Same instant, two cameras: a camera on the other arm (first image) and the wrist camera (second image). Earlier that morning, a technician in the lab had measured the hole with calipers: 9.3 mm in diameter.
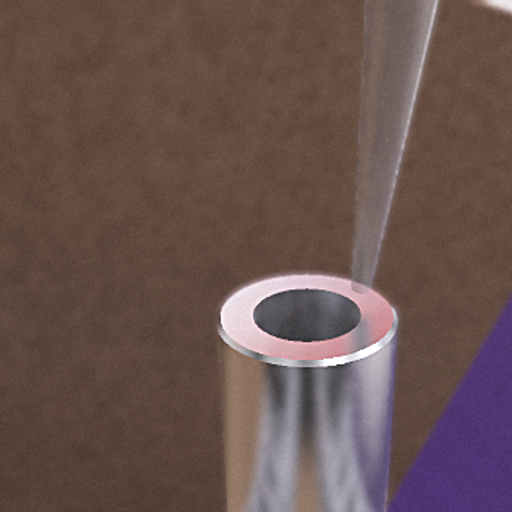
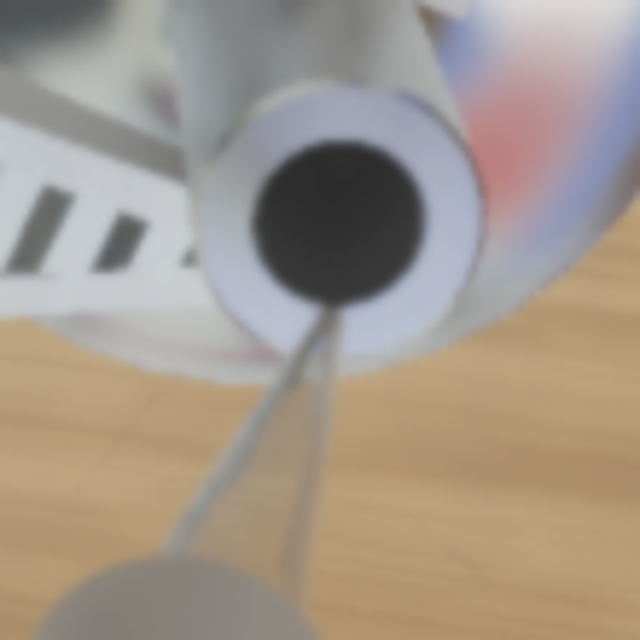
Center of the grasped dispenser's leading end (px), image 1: (360, 287)
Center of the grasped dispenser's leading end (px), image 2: (330, 322)
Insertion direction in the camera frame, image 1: [0.00, 0.85, 0.52]
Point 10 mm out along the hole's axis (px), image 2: (352, 277)
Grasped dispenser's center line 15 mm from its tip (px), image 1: (382, 130)
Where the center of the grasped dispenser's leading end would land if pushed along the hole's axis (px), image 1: (360, 304)
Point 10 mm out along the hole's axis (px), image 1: (306, 205)
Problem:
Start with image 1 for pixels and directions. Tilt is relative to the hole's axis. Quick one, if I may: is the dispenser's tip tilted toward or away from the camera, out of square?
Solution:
Away
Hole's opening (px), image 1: (306, 313)
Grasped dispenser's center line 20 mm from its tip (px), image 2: (283, 442)
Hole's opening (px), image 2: (339, 224)
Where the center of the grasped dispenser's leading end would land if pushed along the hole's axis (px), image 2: (328, 313)
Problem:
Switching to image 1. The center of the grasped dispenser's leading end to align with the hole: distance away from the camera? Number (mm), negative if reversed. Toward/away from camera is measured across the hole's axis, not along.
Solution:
-1.9
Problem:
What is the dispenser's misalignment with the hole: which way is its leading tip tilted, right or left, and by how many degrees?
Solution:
Left, 5 degrees
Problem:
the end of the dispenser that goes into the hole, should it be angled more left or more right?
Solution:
right
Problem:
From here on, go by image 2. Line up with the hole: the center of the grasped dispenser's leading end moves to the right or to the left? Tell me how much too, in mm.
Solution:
Right, 1.6 mm
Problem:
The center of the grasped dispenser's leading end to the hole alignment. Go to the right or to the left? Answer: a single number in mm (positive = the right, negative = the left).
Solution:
1.6
